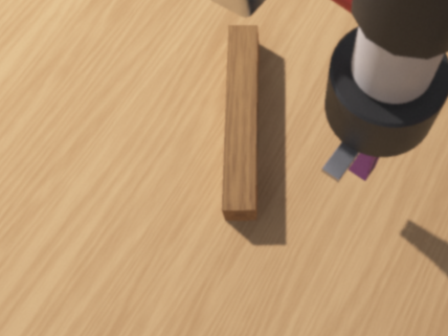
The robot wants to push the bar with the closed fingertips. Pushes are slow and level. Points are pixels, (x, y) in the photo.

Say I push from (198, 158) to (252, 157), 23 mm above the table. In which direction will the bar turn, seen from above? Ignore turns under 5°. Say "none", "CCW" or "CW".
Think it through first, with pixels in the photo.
In the photo, it goes mostly right.
The center of mass is at (242, 118).
The push's line passes below the center of mass.
Pushing right, below the center of mass, turns it counterclockwise.
Answer: CCW
